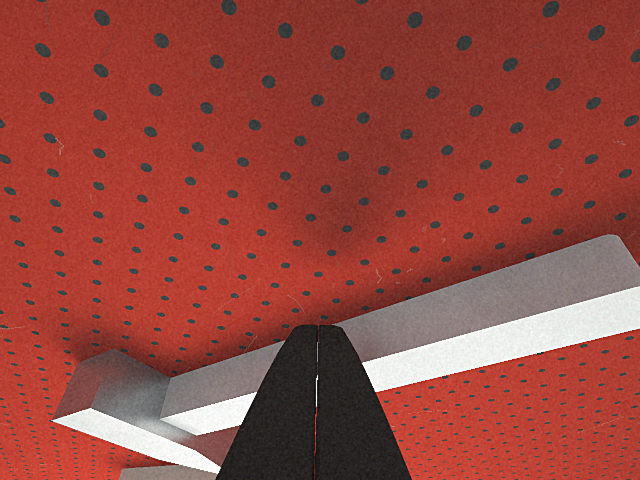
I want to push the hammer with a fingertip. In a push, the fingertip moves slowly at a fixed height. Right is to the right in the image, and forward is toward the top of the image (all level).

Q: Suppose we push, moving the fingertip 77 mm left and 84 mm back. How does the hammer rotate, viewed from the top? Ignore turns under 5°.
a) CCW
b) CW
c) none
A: c

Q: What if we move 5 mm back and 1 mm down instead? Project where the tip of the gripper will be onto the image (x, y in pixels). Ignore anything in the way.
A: [317, 333]

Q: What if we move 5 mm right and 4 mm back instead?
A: [332, 334]

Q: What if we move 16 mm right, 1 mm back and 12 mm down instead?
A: [364, 299]

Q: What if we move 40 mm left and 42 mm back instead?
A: [216, 383]
